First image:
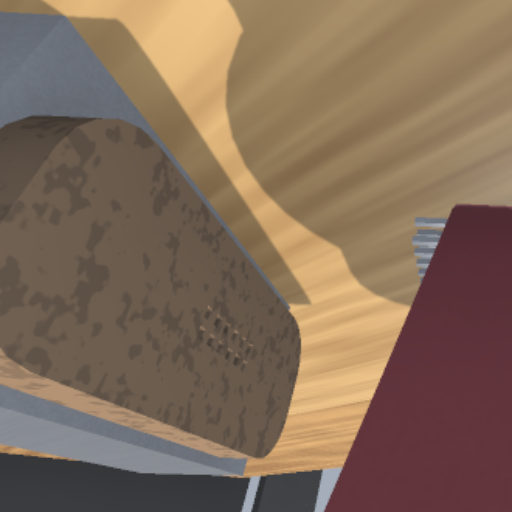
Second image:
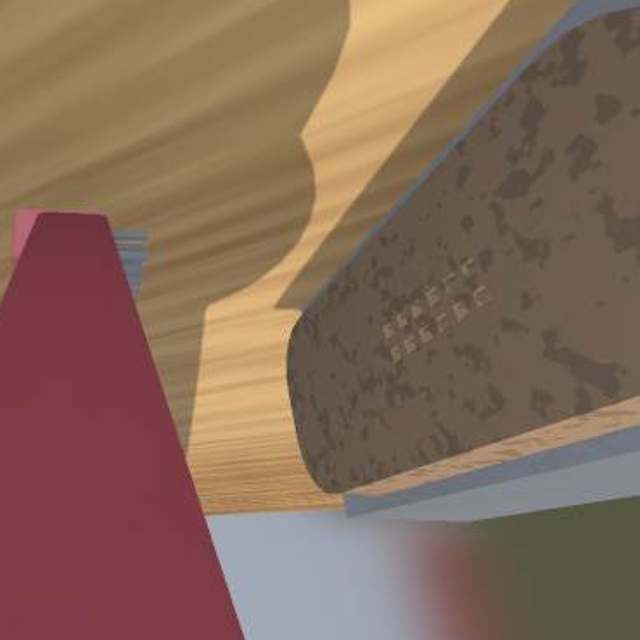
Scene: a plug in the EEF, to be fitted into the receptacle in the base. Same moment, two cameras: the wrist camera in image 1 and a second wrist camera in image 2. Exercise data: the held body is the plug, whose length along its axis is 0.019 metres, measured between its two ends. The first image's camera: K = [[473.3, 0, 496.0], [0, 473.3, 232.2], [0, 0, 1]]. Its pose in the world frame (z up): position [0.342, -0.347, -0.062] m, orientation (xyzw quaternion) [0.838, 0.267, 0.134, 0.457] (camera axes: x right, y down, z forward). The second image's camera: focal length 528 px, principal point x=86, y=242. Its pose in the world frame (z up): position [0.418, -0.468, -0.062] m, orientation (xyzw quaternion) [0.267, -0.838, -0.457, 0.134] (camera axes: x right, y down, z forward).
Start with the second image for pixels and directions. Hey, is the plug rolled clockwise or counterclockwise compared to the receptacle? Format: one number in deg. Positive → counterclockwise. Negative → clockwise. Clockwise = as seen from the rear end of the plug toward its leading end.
0.0

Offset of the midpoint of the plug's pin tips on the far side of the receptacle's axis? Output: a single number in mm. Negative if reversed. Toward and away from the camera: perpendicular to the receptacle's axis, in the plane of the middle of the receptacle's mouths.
17.0

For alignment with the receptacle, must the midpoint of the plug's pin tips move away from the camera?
no

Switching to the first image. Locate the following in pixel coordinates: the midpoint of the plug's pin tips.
x=419, y=258

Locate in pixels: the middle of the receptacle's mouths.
x=227, y=341

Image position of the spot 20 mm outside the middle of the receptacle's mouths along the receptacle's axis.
x=339, y=345

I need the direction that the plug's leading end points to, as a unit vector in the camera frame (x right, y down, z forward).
[-1.00, -0.04, -0.03]

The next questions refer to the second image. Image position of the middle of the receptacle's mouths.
x=429, y=316

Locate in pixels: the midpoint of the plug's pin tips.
x=139, y=276

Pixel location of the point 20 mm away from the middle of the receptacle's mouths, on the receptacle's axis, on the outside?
x=271, y=310

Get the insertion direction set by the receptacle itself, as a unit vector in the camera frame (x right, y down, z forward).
[1.00, 0.04, 0.03]

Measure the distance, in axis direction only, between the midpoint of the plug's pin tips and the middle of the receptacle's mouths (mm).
34.4 mm

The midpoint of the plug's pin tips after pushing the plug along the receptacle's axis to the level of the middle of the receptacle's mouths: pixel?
x=356, y=285

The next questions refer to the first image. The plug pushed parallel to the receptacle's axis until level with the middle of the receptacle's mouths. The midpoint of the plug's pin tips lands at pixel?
x=217, y=250
